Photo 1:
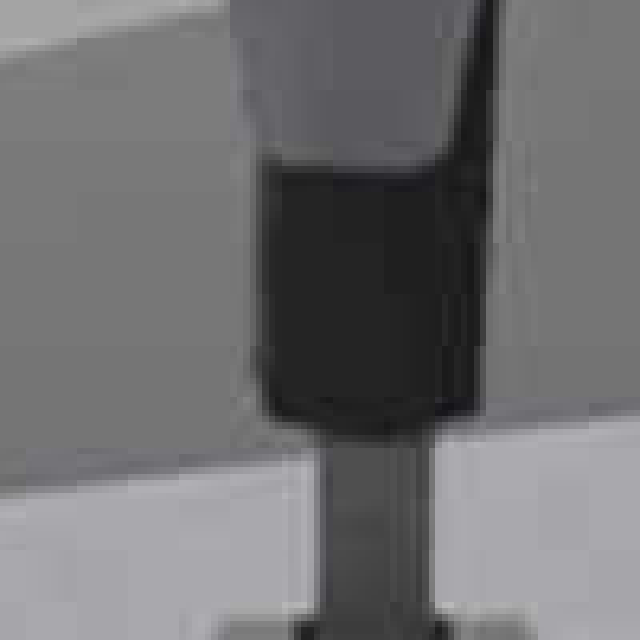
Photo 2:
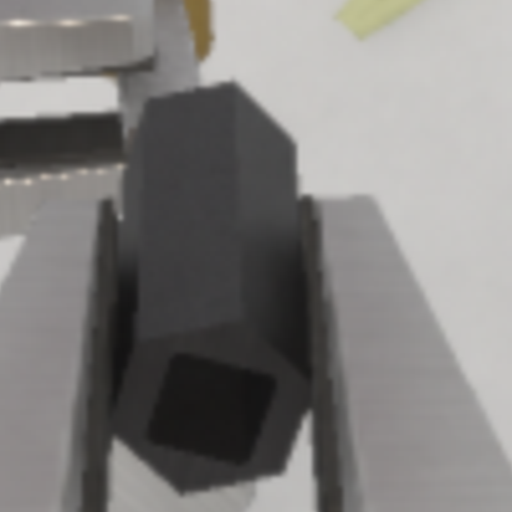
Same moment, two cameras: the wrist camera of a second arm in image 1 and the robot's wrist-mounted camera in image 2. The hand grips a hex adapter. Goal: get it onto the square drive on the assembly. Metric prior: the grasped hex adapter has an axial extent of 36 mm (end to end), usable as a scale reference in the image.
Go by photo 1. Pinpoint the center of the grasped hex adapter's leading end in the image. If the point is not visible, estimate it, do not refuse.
[364, 397]

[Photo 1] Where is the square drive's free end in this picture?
[374, 429]

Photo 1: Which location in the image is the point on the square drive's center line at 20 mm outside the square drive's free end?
[374, 55]

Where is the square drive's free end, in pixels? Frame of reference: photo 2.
[172, 161]

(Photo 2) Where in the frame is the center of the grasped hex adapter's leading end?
[208, 156]

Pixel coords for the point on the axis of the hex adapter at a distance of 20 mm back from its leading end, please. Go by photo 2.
[209, 286]

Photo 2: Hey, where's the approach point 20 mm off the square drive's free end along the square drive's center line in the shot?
[195, 279]

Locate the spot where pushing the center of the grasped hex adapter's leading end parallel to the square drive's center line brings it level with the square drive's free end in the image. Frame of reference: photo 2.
[206, 151]

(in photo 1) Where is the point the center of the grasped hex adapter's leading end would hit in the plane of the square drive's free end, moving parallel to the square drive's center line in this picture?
[364, 415]

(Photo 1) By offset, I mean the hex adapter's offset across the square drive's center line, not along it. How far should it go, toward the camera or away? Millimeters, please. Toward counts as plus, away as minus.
+2.6 mm

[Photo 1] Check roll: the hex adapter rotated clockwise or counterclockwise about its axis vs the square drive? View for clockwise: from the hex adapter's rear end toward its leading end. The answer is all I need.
clockwise

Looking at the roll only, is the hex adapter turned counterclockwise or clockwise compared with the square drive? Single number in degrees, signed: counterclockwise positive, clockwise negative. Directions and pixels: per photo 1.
-21

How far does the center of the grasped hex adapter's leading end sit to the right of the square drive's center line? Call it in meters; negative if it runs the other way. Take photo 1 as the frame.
-0.0005

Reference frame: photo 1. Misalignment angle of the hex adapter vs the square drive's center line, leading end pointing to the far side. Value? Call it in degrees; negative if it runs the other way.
5

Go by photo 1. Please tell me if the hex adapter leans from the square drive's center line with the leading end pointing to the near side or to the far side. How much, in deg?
5° to the far side
